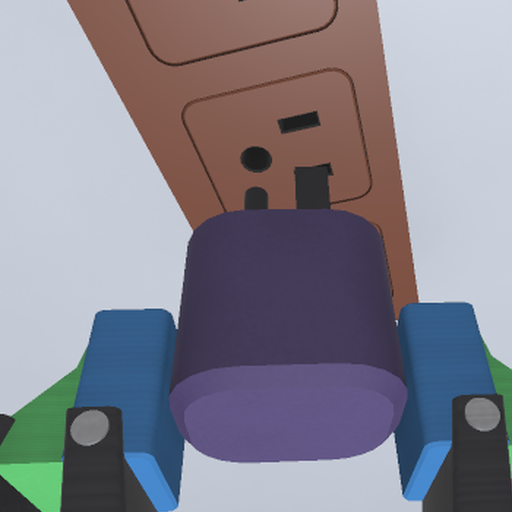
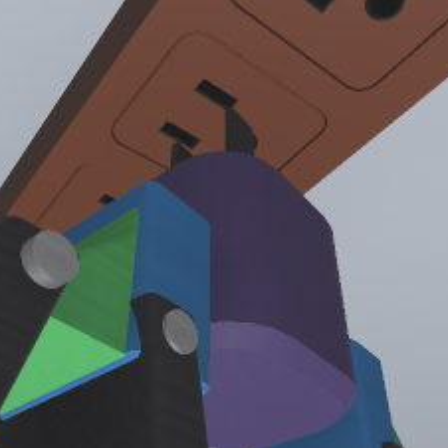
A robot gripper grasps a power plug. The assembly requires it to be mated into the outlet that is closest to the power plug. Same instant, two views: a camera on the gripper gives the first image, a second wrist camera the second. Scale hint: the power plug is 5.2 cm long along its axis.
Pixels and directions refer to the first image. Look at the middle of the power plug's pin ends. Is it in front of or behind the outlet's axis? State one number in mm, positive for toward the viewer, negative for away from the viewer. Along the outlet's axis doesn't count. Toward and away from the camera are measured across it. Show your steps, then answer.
The first image: tip at [285, 193], outlet at [282, 153]
The second image: tip at [229, 152], outlet at [218, 128]
Let g be the gap along the axis, d the offset away from the first image's camera, and s the offset to the right in the first image
s ≈ 0.4 mm
In the first image it looks 7.9 mm out along the axis: 0.58 g + 0.82 d = 7.9
In the second image it looks 4.3 mm out along the axis: 0.66 g - 0.49 d - 0.58 s = 4.3
Solving: g = 9.2 mm, d = 3.1 mm
So: -3.1
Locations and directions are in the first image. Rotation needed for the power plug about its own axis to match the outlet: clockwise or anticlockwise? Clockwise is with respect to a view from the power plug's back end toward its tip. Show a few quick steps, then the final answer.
Across its tip, its midline runs from [245, 194] to [325, 193]
Matched to the outlet, that would run from [246, 201] to [324, 185]
So it's rolled about 14° clockwise
So: Anticlockwise
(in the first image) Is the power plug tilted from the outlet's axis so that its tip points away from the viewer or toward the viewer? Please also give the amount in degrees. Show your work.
If it were straight, the power plug would be seen about 39° from end-on
It's seen about 41° from end-on
Its back end leans 41 - 39 = 2° away from the viewer, so its tip points toward the viewer
So: 2 degrees toward
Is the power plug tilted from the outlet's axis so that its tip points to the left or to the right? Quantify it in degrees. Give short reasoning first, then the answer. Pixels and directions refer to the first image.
Tip at [285, 193]
50 mm back along its center line: [290, 415]
If it were straight, that would be at [286, 410]
The difference has a component of 3.2 px to the right
At about 6.67 px/mm, that's 3.2 / 6.67 = 0.5 mm
Its back end leans asin(0.5 / 50) = 1° that way, so its tip points to the left
So: 1 degree left
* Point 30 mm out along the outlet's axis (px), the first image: [283, 255]
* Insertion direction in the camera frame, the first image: [-0.05, -0.77, 0.63]
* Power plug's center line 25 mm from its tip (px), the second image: [231, 254]
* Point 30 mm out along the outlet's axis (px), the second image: [215, 245]
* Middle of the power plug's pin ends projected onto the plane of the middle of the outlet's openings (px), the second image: [229, 120]
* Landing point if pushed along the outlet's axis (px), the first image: [284, 166]
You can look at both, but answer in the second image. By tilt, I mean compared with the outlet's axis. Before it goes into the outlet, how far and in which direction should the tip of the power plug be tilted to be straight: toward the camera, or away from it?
2° toward the camera
